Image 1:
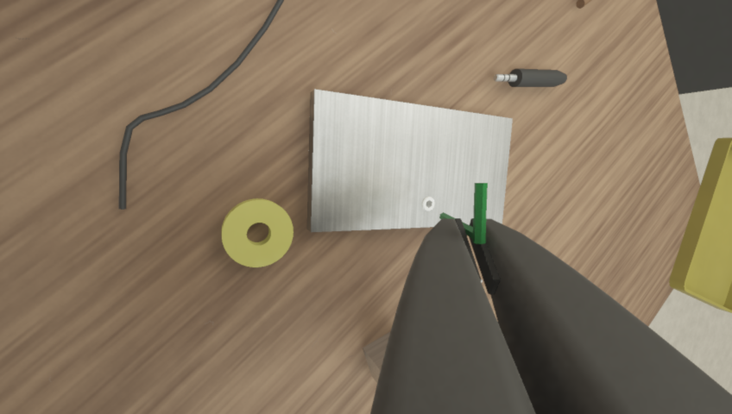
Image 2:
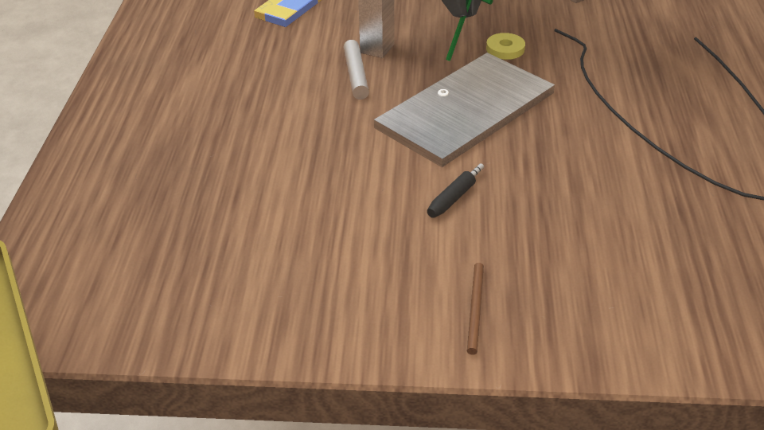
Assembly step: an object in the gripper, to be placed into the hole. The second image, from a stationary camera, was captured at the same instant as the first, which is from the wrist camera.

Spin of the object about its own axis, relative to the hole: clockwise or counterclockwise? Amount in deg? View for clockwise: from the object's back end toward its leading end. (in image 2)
Hard to tell from this view: probably between 23° clockwise and 12° counterclockwise. A closer look or another angle would help.
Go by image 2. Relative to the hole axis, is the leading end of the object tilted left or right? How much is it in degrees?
left, 17°
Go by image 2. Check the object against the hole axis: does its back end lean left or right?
right
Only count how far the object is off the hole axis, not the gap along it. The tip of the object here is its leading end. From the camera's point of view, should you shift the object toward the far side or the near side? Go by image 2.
The near side
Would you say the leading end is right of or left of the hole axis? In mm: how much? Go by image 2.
right, 2 mm
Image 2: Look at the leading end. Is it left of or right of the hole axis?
right
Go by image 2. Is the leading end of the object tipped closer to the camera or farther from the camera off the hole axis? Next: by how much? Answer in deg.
closer, 19°
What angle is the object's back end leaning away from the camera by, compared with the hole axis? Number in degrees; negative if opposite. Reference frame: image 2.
19
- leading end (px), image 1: (443, 216)
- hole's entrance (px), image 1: (429, 203)
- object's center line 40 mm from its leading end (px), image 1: (474, 234)
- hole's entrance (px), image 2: (443, 91)
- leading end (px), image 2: (448, 60)
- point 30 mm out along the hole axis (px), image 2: (444, 50)
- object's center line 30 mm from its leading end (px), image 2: (464, 14)
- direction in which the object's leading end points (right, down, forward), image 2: [-0.30, 0.87, 0.38]
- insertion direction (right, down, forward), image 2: [0.01, 0.75, 0.66]
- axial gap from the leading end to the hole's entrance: 19 mm
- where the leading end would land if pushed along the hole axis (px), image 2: (447, 85)
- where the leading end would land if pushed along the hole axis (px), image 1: (417, 209)
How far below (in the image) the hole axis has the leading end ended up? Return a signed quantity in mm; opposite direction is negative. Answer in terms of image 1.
4
